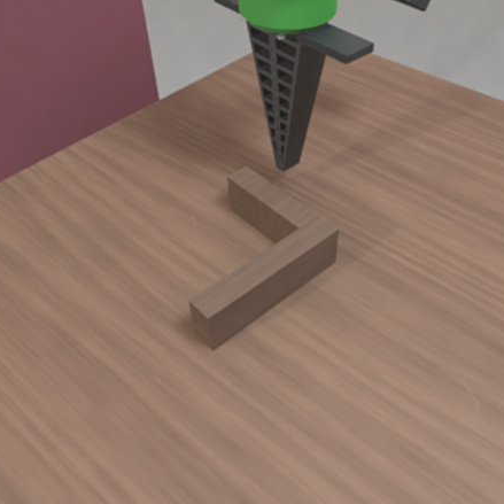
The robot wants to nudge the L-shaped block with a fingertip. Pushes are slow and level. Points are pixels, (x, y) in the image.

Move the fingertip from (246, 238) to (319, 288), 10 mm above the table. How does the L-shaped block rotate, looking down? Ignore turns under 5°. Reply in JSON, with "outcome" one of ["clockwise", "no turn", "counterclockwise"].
{"outcome": "no turn"}
